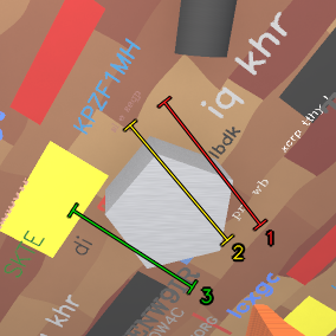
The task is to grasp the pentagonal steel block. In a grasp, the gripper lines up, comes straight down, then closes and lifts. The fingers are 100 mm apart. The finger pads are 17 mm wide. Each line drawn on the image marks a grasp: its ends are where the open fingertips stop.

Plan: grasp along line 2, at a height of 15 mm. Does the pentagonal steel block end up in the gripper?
Yes
